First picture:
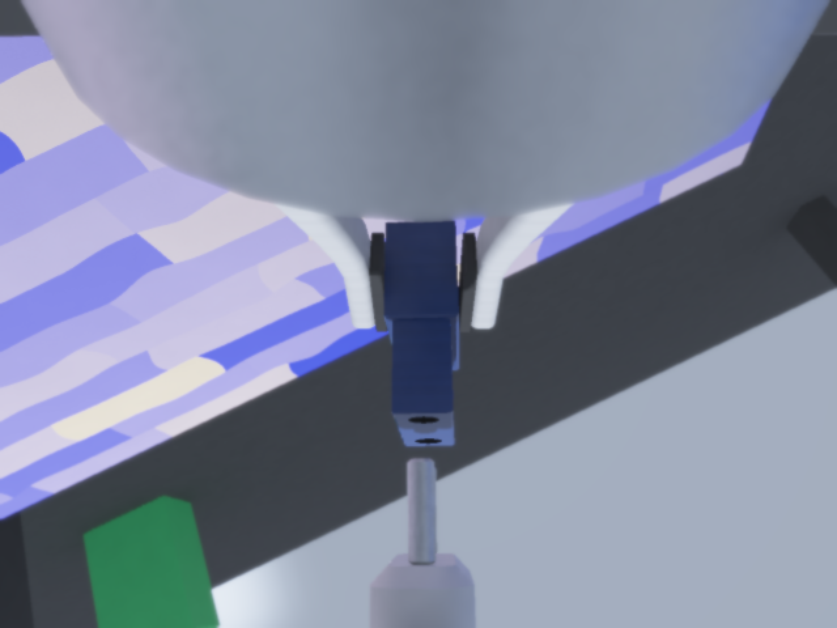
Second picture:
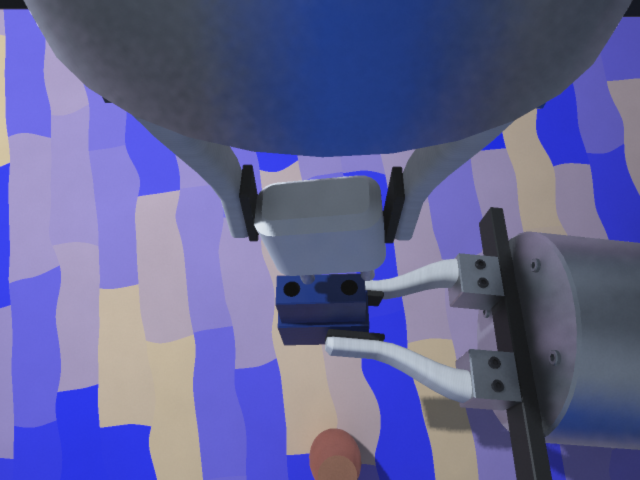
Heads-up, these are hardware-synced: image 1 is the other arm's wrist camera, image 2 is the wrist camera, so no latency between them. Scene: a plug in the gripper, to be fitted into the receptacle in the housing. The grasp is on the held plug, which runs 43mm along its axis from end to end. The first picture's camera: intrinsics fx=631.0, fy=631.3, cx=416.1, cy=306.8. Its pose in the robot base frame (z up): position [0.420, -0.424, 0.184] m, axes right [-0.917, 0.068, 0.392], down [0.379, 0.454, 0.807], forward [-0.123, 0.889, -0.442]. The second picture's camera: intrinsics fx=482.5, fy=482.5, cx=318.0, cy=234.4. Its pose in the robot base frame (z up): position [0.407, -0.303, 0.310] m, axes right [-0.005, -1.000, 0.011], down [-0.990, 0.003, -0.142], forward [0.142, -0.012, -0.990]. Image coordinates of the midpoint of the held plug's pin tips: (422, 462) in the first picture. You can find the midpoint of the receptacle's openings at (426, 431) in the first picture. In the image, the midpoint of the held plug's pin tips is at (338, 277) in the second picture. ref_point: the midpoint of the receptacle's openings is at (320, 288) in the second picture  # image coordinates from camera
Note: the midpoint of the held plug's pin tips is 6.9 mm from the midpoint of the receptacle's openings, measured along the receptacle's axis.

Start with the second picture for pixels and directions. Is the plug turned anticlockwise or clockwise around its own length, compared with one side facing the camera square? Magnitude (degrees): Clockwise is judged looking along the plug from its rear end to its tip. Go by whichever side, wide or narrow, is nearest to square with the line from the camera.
Clockwise, 14 deg

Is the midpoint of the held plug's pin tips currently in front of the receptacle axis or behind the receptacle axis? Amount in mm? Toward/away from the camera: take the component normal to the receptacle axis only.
0 mm

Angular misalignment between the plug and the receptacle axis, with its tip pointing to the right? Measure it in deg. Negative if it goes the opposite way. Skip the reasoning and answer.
+6

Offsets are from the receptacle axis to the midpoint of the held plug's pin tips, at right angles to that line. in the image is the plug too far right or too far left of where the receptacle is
too far right

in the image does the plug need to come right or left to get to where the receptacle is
left

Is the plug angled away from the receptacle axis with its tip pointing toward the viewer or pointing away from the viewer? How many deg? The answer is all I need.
0 deg

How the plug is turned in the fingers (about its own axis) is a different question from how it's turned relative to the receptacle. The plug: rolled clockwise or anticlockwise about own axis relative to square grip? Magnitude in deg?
0 deg
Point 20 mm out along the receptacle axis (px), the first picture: (427, 542)
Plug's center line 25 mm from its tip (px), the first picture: (424, 616)
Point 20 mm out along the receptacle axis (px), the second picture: (316, 259)
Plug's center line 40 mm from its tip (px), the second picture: (317, 206)
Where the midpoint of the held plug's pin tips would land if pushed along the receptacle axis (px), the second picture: (338, 286)
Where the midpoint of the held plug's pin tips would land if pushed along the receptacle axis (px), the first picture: (422, 424)

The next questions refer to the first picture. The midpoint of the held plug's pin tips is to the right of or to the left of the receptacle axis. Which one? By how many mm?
Left, 1 mm

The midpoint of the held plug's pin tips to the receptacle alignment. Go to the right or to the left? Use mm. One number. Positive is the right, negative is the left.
+1

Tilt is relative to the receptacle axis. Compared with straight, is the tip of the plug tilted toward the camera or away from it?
The tip is tilted 6° toward the camera.

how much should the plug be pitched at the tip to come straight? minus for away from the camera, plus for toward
-6°
